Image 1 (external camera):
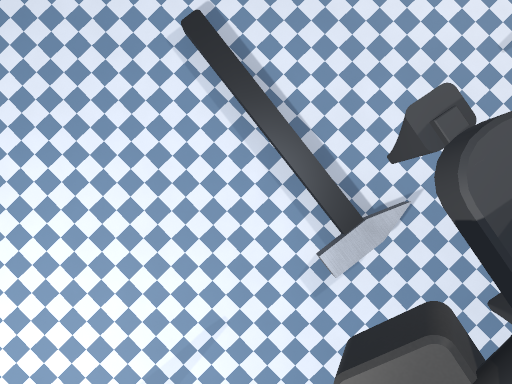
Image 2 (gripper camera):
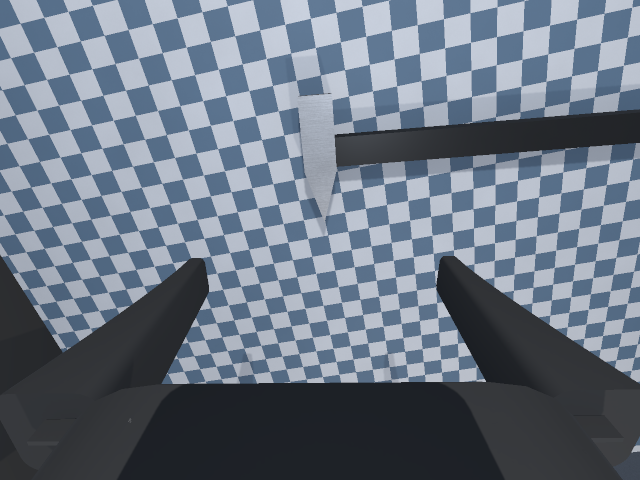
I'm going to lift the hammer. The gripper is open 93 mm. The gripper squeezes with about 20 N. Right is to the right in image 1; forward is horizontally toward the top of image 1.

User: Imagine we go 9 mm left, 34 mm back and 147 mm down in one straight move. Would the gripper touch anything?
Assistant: Yes
